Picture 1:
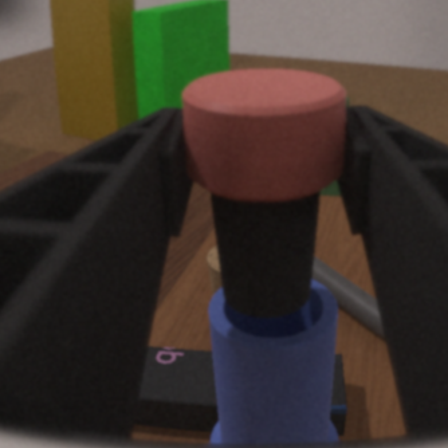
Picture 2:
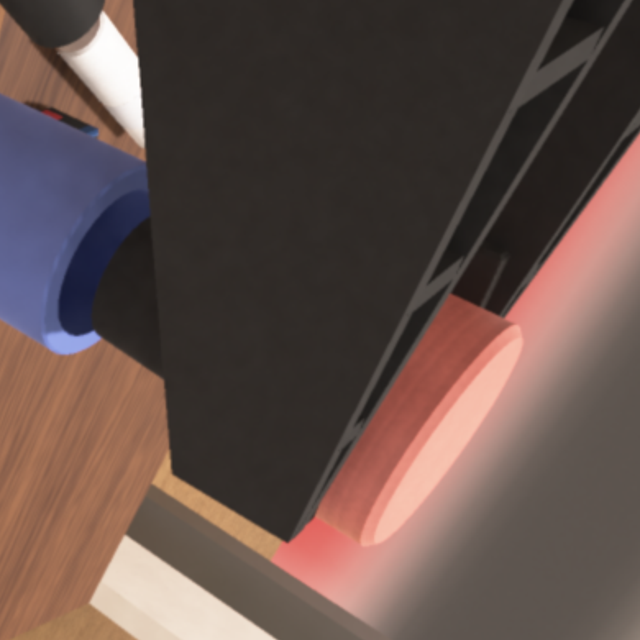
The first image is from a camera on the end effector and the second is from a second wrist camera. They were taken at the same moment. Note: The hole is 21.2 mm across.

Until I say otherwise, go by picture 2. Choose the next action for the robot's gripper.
Shift the held bung 1.4 mm nearer to the camera. Then push it straight in.
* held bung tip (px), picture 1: [266, 291]
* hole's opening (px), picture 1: [273, 305]
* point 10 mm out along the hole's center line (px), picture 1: [272, 267]
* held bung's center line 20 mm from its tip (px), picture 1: [265, 207]
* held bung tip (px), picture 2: [135, 276]
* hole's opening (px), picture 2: [109, 265]
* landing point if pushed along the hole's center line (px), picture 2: [115, 265]
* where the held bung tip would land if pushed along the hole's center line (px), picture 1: [266, 304]
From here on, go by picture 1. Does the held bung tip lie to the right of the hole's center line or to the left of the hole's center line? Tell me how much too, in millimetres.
1.3 mm left
